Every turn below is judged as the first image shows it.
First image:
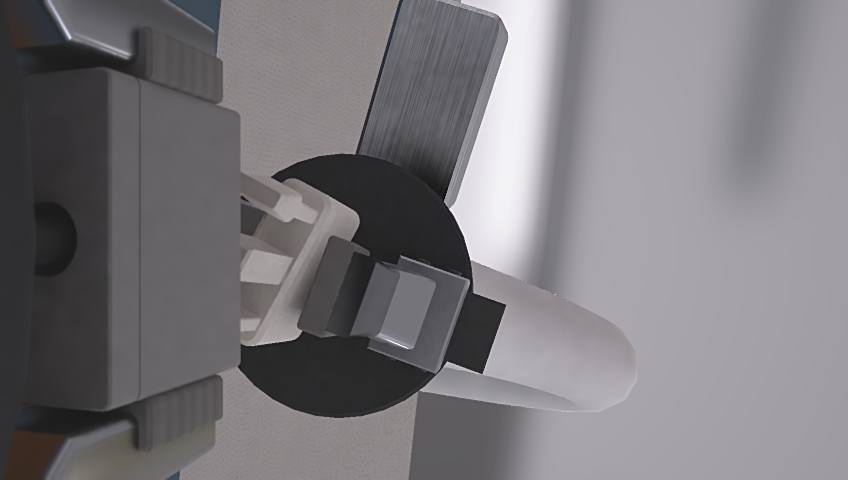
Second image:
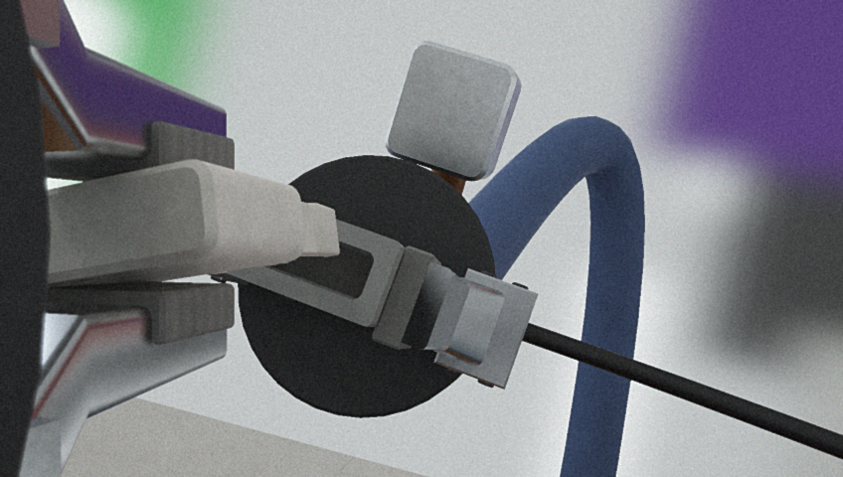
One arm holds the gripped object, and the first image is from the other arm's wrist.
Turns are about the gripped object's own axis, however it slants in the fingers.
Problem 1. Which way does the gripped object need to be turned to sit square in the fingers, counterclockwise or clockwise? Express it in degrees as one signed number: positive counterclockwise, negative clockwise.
+8.8
